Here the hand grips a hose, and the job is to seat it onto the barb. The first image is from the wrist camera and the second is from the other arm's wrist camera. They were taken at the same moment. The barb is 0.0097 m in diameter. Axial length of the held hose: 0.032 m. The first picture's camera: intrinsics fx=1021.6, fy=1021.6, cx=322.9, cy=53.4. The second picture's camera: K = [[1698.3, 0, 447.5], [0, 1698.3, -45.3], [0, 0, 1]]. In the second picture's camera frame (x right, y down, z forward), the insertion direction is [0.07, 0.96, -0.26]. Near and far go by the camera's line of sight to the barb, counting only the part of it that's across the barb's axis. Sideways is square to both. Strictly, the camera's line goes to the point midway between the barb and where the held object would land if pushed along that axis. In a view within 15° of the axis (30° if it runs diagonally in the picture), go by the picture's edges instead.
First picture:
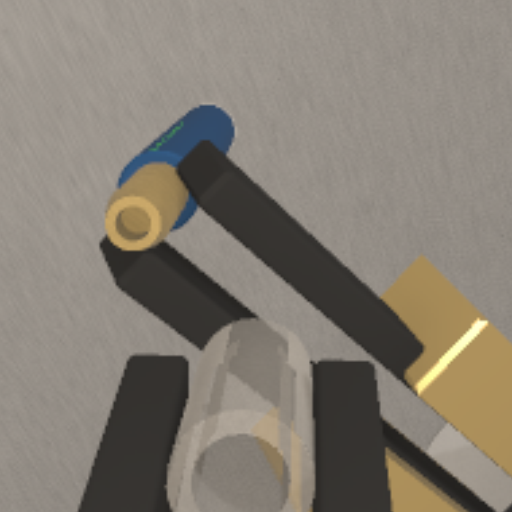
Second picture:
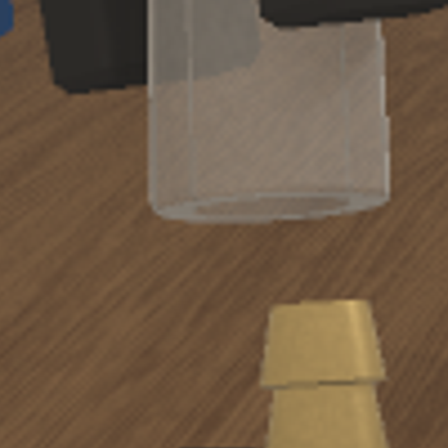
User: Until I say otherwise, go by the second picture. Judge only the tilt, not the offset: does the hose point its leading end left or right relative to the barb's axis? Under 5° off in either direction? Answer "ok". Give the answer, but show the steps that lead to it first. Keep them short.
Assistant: Leading end at [272, 207]
10 mm back along its center line: [266, 53]
If it were straight, that would be at [266, 53]
The difference has a component of 0.0 px right
At about 15.45 px/mm, that's 0.0 / 15.45 = 0.0 mm
Its tail end leans asin(0.0 / 10) = 0° that way
Final answer: ok
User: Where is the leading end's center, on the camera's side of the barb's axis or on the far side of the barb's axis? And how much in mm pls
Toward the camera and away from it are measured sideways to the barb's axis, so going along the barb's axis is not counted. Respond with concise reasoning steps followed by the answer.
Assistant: The second picture: leading end at [272, 207], barb at [319, 305]
The first picture: leading end at [254, 374], barb at [133, 223]
Let g be the gap along the axis, d the offset away from the second picture's camera, and s the offset to the right in the second picture
s ≈ -3.0 mm
In the second picture it looks 6.3 mm out along the axis: 1.0 g - 0.06 d = 6.3
In the first picture it looks 25.1 mm across the axis (right is positive): -1.0 d + 0.06 s = 25.1
Solving: g = 4.8 mm, d = -25.3 mm
Final answer: 25.3 mm to the camera's side
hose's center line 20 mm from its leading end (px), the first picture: [246, 436]
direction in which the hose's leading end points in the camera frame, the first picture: [-0.02, -0.04, 1.00]
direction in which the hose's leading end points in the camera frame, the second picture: [0.07, 0.96, -0.26]
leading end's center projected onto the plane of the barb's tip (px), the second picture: [275, 282]
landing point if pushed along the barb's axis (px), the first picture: [256, 362]
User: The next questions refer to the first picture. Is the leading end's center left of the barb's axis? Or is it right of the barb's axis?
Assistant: right
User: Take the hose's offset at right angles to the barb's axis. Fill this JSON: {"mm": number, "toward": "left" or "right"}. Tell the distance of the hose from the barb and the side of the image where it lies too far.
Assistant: {"mm": 22.5, "toward": "right"}
